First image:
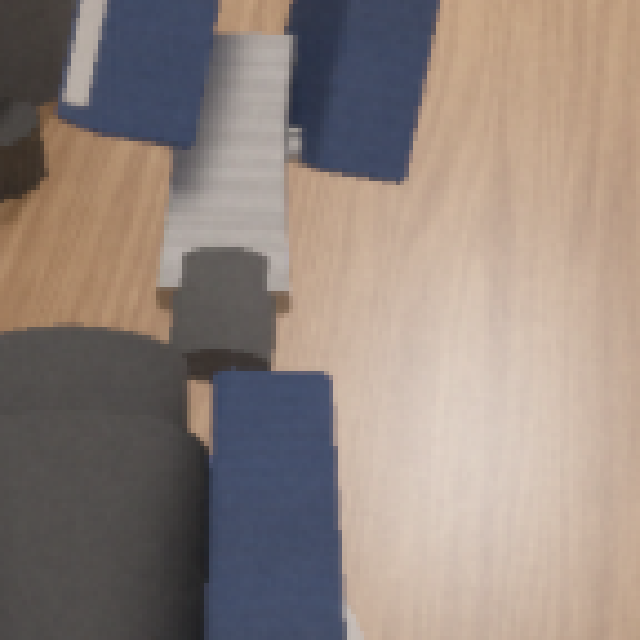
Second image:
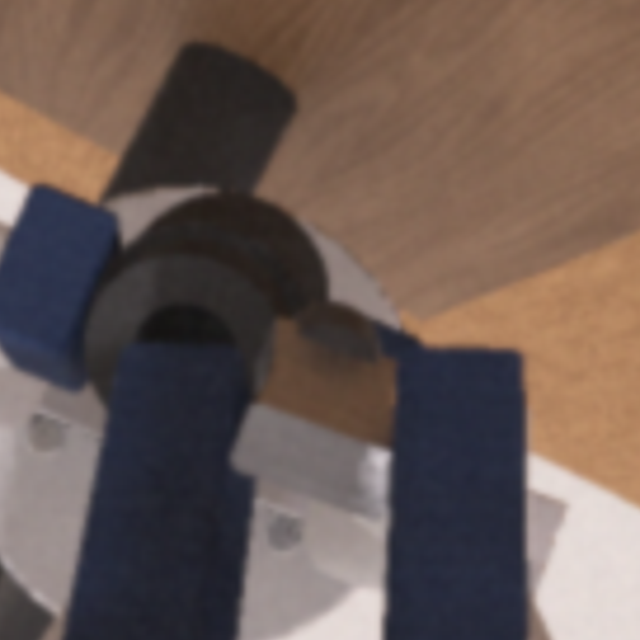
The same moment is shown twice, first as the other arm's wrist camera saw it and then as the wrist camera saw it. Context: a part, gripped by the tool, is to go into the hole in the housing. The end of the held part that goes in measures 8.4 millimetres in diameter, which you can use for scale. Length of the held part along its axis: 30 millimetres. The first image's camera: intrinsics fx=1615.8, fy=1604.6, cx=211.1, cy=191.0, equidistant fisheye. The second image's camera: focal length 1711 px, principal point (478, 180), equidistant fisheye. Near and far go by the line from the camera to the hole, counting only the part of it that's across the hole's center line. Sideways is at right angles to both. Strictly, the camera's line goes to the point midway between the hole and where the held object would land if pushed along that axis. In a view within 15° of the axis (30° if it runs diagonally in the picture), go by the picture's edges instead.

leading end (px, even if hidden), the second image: (330, 349)
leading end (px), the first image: (220, 366)
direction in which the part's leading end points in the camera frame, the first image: [-0.04, 0.89, -0.45]
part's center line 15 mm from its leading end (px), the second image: (324, 400)
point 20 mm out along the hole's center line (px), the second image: (136, 424)
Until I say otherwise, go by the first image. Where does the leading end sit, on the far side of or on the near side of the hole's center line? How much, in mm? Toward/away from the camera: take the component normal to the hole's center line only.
5.4 mm to the far side
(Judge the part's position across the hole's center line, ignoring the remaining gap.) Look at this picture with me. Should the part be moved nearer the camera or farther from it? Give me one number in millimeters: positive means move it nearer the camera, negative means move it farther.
+5.4 mm
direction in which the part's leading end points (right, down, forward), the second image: [-0.05, -0.16, 0.99]
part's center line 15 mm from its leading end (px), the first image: (227, 199)
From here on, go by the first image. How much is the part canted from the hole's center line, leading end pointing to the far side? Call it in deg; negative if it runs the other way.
-1.2
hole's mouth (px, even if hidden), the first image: (72, 365)
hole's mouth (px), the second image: (184, 355)
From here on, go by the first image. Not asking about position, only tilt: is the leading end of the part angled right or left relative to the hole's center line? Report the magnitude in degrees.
3.4 degrees left
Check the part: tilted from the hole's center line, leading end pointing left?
yes
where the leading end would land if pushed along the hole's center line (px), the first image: (221, 386)
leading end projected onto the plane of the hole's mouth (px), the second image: (332, 344)
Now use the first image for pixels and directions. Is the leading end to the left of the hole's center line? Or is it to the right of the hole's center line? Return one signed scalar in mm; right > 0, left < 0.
11.5
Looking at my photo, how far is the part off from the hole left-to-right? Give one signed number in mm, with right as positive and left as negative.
+11.5 mm
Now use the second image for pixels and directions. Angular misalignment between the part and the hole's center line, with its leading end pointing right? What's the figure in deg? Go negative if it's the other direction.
-3.2
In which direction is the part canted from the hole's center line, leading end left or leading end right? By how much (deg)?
3.2 degrees left
